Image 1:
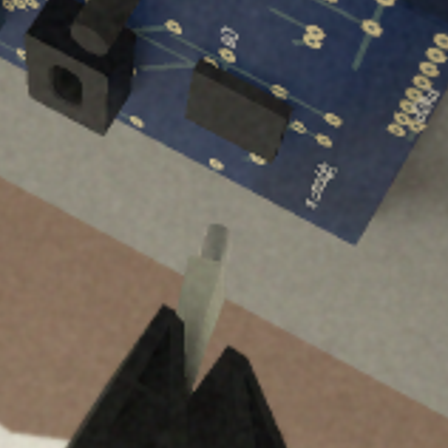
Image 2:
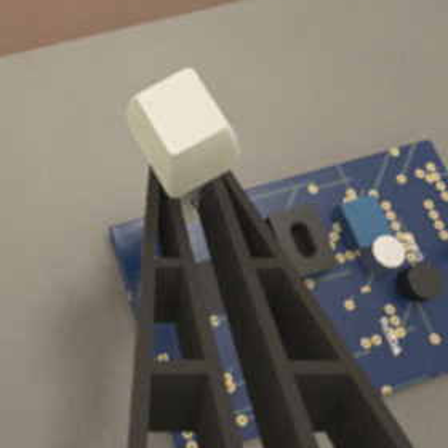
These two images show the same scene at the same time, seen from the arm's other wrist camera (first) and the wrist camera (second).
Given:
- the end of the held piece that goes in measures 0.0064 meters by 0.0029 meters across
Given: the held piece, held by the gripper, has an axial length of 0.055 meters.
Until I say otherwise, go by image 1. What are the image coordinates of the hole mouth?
[66, 87]
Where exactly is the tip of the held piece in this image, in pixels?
[219, 235]
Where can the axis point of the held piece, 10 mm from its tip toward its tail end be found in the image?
[196, 314]
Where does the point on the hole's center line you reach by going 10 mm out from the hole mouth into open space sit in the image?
[18, 161]
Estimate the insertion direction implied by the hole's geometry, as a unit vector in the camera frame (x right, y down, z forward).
[0.47, -0.84, 0.26]
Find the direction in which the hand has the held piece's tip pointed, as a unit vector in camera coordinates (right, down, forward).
[0.27, -0.92, 0.27]
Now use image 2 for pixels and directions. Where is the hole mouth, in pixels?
[303, 239]
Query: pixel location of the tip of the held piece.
[183, 205]
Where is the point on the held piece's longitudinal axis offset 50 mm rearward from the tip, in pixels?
[181, 123]
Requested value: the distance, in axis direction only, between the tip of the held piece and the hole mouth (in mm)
1 mm
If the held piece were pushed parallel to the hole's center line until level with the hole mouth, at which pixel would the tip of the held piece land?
[182, 207]
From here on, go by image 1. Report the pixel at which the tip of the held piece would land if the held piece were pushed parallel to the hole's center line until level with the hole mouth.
[225, 226]
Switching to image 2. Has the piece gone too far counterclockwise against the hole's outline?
Yes
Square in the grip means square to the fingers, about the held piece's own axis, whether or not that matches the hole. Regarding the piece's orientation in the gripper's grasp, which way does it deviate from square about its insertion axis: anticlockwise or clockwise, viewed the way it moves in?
Anticlockwise
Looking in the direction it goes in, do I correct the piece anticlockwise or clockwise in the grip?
clockwise
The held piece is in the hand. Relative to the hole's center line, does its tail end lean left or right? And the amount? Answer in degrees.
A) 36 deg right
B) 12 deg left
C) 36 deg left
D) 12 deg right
B
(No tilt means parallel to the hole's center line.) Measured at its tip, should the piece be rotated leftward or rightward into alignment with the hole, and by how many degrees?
Leftward, 12°
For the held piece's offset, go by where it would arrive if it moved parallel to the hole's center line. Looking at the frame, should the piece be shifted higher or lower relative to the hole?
Lower
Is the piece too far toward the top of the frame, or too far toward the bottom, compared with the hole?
Too far toward the top
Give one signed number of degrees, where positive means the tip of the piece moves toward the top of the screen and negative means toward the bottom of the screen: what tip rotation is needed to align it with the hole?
-4
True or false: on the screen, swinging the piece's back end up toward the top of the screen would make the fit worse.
False
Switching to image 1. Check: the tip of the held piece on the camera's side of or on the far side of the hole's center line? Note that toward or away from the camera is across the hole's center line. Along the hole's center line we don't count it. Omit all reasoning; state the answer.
far side
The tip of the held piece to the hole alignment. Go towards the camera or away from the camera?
towards
